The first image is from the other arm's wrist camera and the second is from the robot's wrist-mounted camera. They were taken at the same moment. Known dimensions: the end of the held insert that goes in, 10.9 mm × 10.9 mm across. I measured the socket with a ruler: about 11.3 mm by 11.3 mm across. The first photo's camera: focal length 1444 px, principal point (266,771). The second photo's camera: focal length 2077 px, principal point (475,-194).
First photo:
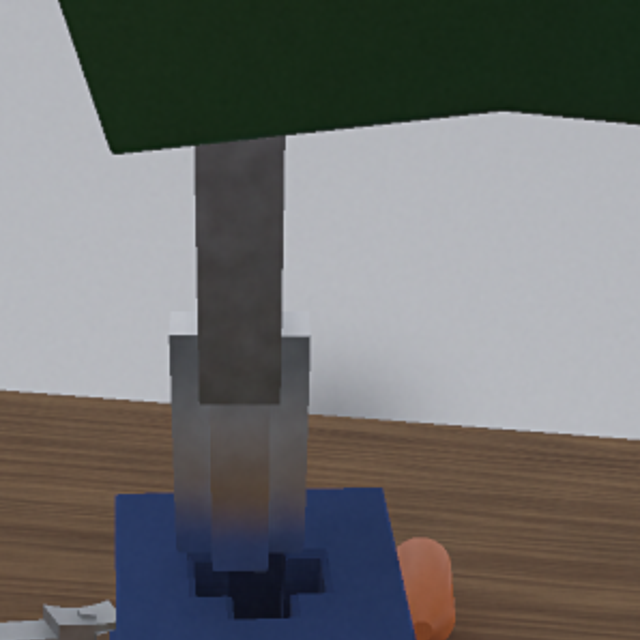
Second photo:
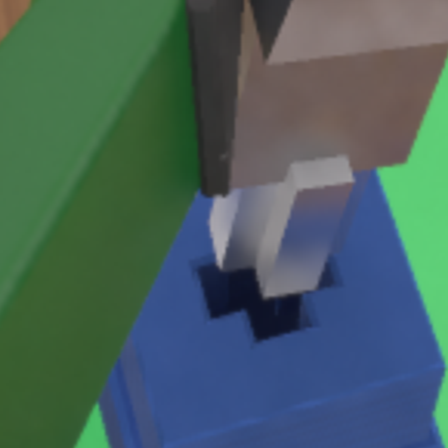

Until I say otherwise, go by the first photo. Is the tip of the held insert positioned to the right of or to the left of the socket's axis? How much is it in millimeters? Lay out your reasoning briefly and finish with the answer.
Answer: Tip at (240,539), socket at (259,572)
Gap along the axis ≈ 2.8 mm
Pushed straight in, it lands at (239,565)
Its miss has a component of 19.5 px left
Scale that way ≈ 11.39 px/mm
Offset = 19.5 / 11.39 = 1.7 mm
Answer: left, 1.7 mm
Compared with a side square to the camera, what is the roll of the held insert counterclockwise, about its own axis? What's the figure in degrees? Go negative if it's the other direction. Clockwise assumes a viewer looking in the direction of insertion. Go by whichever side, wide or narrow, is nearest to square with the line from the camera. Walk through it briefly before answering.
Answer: Across its tip, its midline runs from (180,539) to (299,539)
Square to the camera, that would run from (180,539) to (299,539)
So it's rolled about 0°
Answer: 0
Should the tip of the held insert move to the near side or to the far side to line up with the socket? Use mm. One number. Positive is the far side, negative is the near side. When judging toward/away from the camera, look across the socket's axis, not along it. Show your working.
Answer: The first photo: tip at (240,539), socket at (259,572)
The second photo: tip at (274,239), socket at (266,273)
Let g be the gap along the axis, d the offset away from the first photo's camera, and s the offset to the right in the first photo
s ≈ -1.7 mm
In the first photo it looks 2.8 mm out along the axis: 0.78 g + 0.62 d + 0.01 s = 2.8
In the second photo it looks 0.5 mm across the axis (right is positive): 0.96 d + 0.28 s = 0.5
Solving: g = 2.8 mm, d = 1.0 mm
Answer: -1.0
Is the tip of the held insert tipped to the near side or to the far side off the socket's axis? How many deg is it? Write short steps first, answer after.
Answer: If it were straight, the held insert would be seen about 53° from end-on
It's seen about 59° from end-on
Its back end leans 59 - 53 = 6° to the far side, so its tip points to the near side
Answer: near side, 6°
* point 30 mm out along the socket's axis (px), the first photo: (266,246)
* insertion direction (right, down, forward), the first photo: [-0.02, 0.69, 0.72]
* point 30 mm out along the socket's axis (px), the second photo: (280,105)
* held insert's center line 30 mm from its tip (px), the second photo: (332,55)
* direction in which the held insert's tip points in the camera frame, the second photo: [-0.22, 0.63, 0.75]
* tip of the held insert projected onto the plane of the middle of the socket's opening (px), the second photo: (273,253)
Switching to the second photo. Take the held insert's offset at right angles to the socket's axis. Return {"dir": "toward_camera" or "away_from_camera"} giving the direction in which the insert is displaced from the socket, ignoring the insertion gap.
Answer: {"dir": "away_from_camera"}
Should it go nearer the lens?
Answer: Yes
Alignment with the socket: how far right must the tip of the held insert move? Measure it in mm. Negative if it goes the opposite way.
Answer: -0.5
